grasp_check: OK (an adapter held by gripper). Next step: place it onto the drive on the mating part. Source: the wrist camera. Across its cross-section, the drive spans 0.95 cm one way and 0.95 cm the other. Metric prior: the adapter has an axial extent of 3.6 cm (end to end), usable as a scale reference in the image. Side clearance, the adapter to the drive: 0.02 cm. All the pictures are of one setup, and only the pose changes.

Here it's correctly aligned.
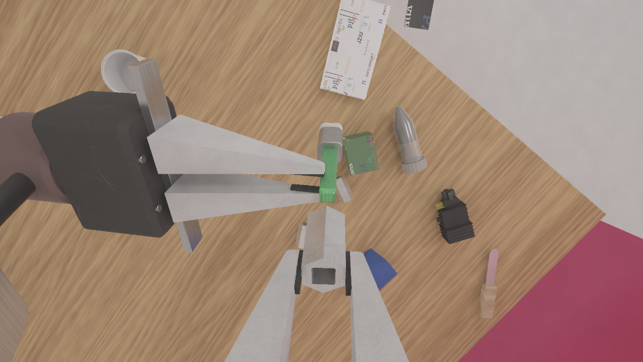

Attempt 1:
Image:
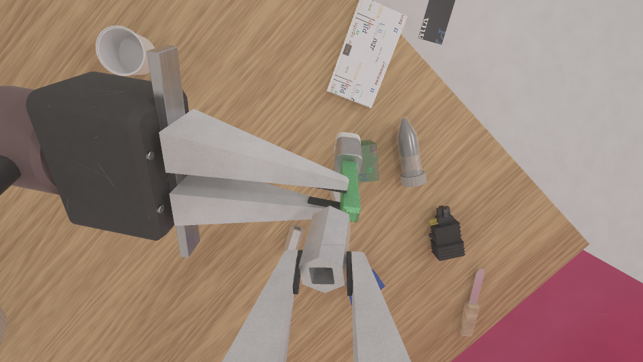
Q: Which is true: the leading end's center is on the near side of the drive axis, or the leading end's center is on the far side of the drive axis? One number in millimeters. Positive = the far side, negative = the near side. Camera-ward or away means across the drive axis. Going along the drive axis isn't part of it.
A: -1
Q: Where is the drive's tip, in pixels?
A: (350, 216)
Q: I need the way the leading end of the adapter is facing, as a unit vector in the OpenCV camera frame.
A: [0.14, -0.53, 0.83]

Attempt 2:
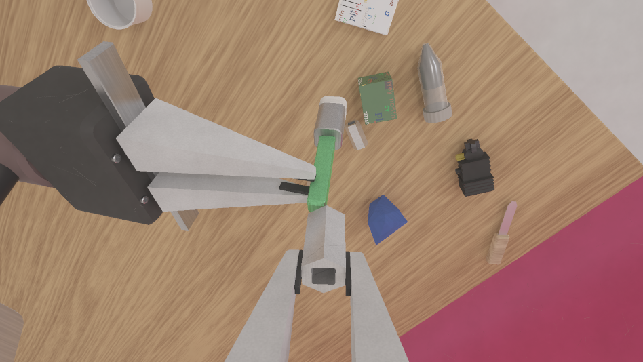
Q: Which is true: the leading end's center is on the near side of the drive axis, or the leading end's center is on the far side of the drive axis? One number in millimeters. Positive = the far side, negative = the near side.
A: 3
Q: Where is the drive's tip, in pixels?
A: (316, 208)
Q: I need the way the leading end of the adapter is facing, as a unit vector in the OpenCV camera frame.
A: [0.04, -0.55, 0.84]

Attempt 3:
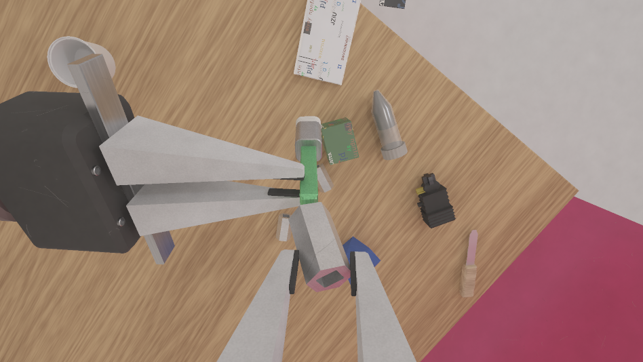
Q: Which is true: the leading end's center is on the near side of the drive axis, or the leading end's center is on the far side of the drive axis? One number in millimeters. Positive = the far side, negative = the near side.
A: 0
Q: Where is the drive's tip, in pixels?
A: (309, 203)
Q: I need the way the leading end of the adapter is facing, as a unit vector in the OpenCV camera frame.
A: [-0.28, -0.70, 0.66]

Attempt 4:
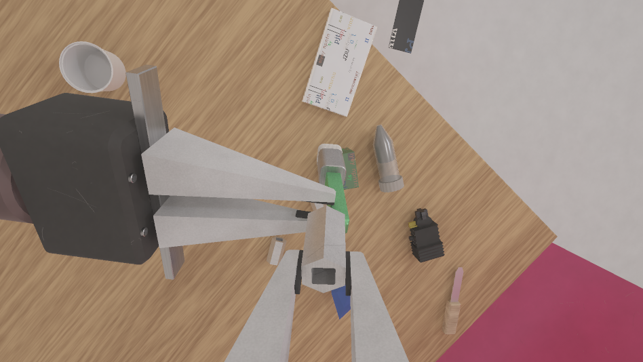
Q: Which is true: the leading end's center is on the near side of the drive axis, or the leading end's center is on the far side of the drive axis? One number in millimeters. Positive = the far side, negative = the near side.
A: -8
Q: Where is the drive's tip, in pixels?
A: (339, 228)
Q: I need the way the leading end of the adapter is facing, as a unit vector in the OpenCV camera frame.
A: [0.04, -0.55, 0.84]

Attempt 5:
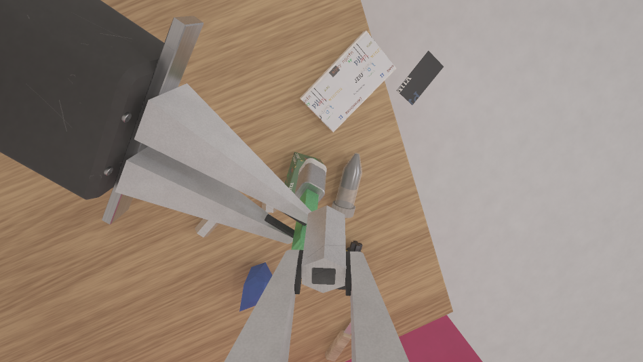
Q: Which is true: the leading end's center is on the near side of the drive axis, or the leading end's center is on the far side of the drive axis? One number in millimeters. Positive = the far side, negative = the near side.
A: -22
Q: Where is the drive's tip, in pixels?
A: (302, 250)
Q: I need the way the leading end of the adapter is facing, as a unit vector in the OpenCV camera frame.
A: [0.04, -0.55, 0.84]

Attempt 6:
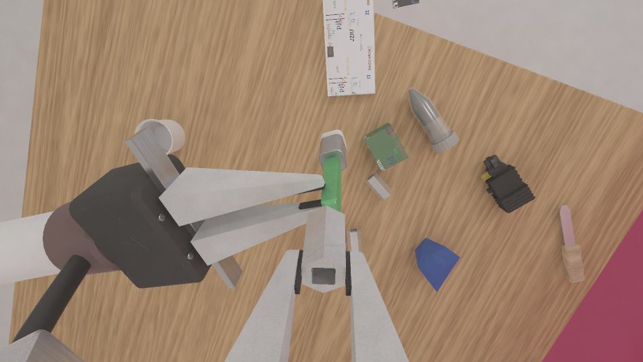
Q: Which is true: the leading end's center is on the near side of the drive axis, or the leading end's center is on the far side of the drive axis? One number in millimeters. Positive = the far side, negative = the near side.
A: -5
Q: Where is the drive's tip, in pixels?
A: (331, 208)
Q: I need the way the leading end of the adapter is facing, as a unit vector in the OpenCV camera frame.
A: [0.03, -0.55, 0.84]

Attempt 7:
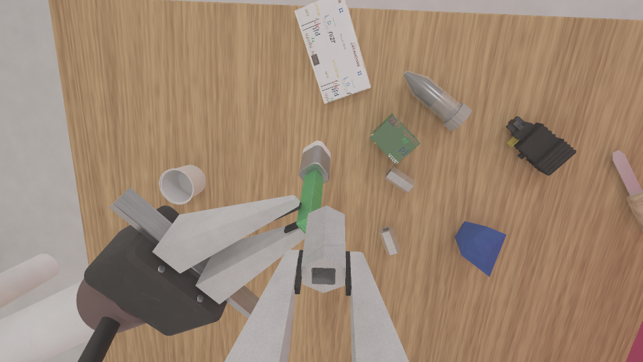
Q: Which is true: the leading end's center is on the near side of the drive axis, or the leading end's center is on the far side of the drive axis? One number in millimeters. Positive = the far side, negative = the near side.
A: -10
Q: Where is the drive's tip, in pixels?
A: (307, 228)
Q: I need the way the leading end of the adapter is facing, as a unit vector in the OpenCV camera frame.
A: [0.04, -0.55, 0.84]
